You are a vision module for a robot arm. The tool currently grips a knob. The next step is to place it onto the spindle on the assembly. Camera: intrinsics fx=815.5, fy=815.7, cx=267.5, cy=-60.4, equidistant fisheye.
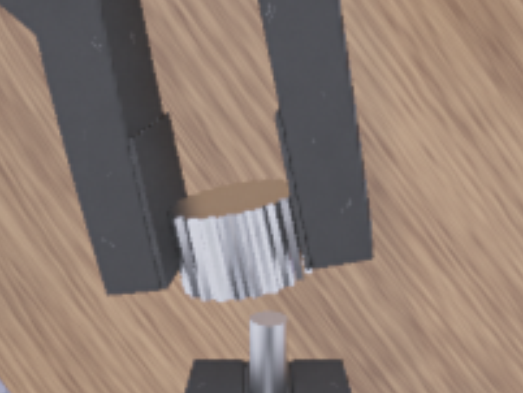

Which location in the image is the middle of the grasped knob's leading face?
[249, 275]

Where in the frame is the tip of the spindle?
[268, 318]

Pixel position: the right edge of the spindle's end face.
[287, 318]

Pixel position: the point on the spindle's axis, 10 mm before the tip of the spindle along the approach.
[269, 260]

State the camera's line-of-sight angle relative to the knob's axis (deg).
71°

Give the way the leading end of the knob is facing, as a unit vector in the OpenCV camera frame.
[0.20, 0.98, -0.07]

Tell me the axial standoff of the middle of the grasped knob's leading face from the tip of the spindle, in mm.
7 mm

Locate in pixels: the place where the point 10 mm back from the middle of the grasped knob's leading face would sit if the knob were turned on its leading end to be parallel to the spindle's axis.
[249, 215]

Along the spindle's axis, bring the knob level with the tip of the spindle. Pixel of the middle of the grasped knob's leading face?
[249, 312]

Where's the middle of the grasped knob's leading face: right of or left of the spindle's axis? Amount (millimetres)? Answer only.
left, 3 mm

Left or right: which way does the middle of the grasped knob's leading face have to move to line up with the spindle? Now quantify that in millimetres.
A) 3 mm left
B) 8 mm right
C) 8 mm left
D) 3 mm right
D

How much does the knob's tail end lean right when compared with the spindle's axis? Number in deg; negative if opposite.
-12

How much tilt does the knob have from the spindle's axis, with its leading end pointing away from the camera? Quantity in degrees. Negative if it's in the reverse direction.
-1

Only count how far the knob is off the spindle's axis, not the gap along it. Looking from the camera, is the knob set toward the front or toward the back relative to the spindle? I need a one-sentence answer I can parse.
It is set toward the back.

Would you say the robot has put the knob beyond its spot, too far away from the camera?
Yes
